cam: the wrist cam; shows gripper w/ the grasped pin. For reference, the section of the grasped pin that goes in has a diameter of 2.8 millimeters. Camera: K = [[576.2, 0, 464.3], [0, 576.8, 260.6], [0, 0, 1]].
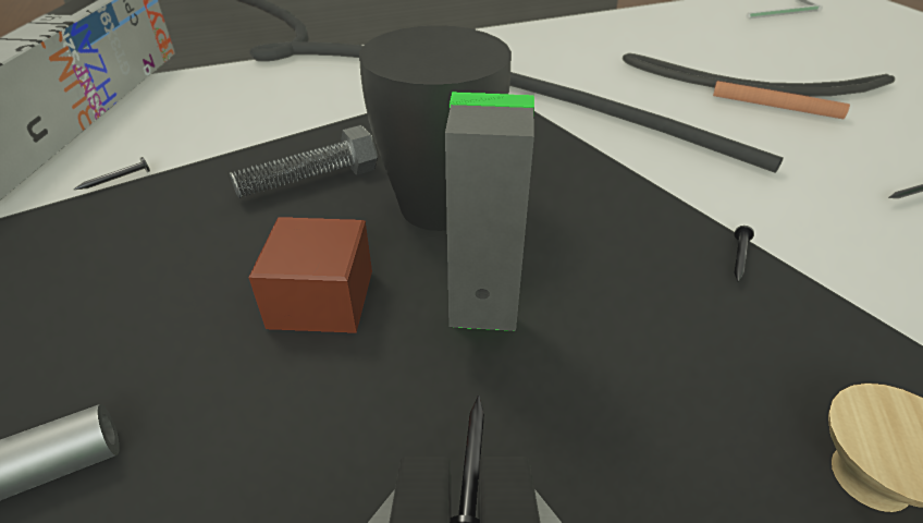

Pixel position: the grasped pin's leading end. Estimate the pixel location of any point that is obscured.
[478, 396]

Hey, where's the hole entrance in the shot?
[482, 294]

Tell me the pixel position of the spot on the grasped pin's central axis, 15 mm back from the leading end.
[471, 466]

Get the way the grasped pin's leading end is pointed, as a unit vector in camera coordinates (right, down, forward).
[0.10, -0.65, 0.75]

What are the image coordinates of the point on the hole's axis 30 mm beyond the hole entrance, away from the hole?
[474, 396]

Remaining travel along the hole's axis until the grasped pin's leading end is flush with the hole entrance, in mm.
32 mm

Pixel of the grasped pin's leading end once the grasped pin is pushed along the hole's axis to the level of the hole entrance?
[486, 285]

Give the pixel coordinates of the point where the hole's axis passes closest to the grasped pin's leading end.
[474, 405]

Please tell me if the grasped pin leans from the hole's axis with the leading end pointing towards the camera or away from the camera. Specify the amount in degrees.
0.1° away

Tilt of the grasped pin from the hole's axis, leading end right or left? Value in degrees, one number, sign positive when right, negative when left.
1.4

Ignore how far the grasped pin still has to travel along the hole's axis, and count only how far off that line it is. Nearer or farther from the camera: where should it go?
farther

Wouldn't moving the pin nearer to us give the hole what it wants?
No

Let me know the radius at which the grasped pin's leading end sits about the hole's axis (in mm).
3
